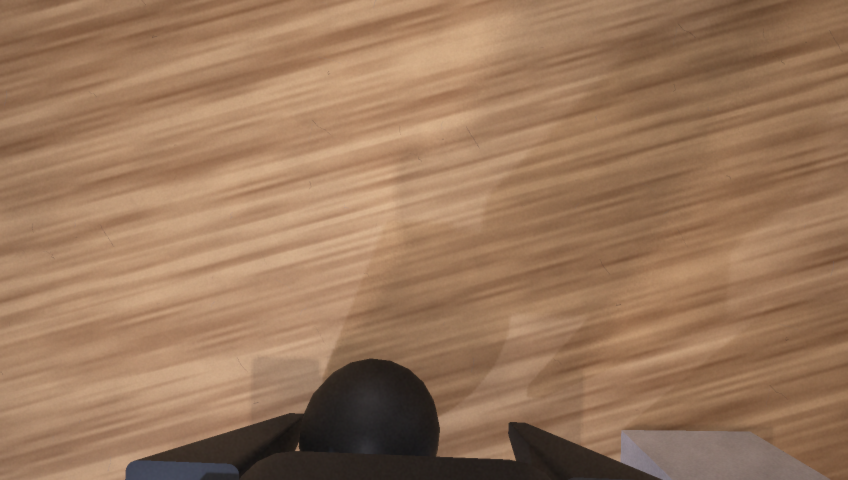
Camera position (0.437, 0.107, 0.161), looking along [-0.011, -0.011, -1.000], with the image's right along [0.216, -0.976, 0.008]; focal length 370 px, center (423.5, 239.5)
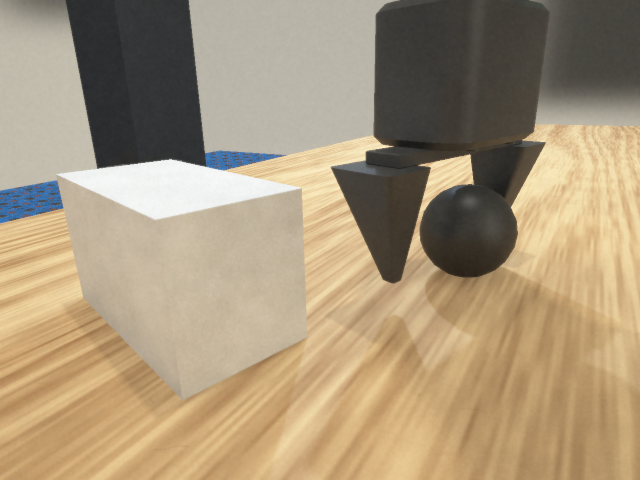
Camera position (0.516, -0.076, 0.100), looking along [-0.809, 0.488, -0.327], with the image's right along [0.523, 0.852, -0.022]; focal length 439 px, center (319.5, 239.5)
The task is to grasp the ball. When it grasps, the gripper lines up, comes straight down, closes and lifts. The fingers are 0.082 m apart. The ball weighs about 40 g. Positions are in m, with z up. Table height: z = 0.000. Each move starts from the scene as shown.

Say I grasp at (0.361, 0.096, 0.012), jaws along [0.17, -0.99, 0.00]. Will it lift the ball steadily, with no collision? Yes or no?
Yes

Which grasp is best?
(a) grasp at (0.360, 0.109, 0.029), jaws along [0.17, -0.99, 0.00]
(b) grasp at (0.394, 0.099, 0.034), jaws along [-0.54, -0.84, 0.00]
(a)

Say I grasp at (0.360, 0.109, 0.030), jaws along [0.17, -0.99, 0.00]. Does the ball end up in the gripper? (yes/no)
yes
